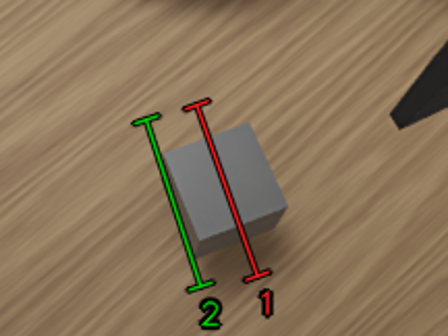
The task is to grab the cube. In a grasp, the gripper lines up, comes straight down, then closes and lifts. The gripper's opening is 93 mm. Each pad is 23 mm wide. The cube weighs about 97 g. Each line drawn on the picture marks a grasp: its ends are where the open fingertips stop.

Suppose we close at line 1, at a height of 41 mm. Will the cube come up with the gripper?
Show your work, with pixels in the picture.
Open fingertips: (196, 105) and (257, 276)
Way in: clear.
The fingers overlap it by 6 mm from their tips.
Width at the pads: 48 mm
Once gripped, the pads press on it head-on.
Weight: about 97 g
Center of mass: (220, 192), 0 mm horizontally from the middle of where it's gripped
The pads can hold that.
Answer: Yes.
